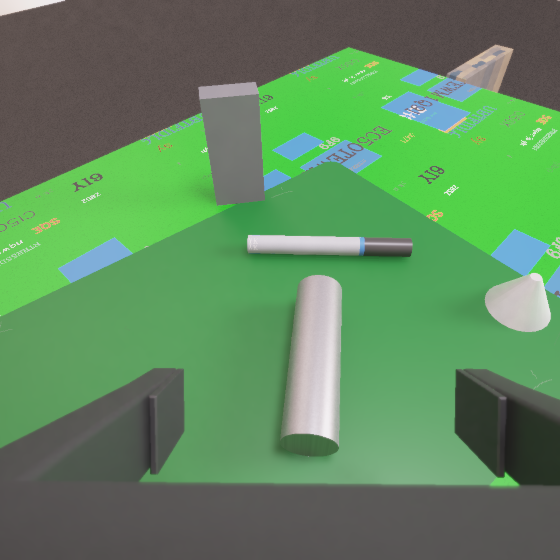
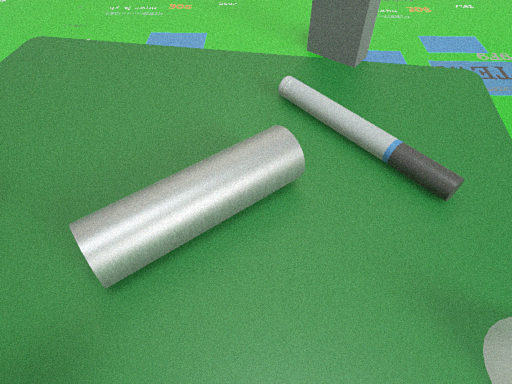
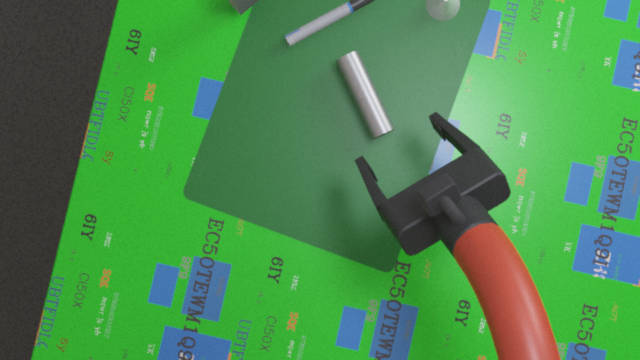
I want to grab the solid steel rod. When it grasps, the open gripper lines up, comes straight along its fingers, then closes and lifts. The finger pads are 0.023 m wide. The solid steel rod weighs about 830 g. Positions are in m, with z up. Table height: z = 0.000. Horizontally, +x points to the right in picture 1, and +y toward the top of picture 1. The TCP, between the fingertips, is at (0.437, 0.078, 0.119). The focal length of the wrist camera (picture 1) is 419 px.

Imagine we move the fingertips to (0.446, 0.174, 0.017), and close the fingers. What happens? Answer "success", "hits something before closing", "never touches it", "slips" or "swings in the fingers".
success

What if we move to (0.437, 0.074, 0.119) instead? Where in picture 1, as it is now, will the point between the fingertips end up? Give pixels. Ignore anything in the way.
(319, 412)

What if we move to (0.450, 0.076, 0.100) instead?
(351, 428)
